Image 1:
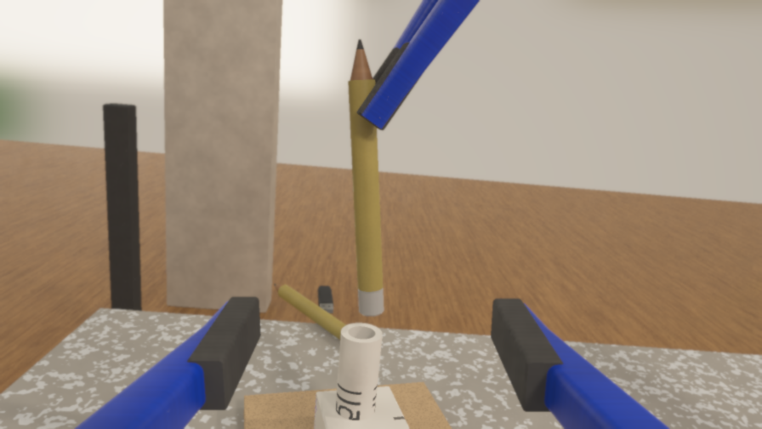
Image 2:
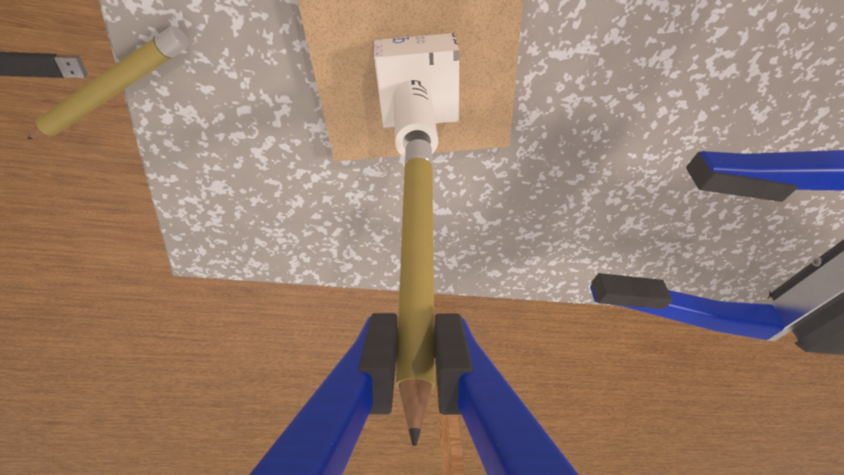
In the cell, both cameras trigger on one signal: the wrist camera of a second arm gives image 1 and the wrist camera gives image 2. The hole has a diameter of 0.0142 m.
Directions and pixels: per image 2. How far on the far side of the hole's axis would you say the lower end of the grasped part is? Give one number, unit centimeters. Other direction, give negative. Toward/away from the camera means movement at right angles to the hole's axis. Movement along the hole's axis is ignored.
-0.40
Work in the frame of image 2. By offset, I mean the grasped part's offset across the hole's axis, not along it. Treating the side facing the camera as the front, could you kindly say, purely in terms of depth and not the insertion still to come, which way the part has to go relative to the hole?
Toward the back
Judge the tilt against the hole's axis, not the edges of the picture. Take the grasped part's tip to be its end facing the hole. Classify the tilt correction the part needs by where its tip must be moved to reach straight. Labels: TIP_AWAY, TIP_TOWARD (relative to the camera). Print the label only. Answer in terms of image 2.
TIP_AWAY
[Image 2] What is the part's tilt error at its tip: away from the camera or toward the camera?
The tip is off by 6° toward the camera.
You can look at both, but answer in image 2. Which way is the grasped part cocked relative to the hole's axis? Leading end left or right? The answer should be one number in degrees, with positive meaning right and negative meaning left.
5
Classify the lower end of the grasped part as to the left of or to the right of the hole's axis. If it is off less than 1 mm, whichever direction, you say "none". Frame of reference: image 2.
none
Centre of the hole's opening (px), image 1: x=361, y=332
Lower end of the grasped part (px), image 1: x=371, y=312
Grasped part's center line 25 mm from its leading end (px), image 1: x=369, y=265
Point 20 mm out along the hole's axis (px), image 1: x=364, y=296
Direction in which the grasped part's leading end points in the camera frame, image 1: [0.04, 0.98, 0.21]
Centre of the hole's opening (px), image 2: x=416, y=142
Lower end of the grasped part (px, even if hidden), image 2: x=418, y=148
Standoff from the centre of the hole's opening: 1.15 cm
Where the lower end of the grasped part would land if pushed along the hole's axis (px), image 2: x=417, y=135
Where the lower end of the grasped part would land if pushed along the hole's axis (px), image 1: x=369, y=332
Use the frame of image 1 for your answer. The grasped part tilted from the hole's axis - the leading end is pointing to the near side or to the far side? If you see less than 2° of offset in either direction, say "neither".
Near side
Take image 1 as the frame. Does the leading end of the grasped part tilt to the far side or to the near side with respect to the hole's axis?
Near side
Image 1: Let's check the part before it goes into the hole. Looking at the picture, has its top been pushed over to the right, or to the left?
Left
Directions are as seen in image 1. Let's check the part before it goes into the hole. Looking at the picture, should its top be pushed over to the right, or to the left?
Right
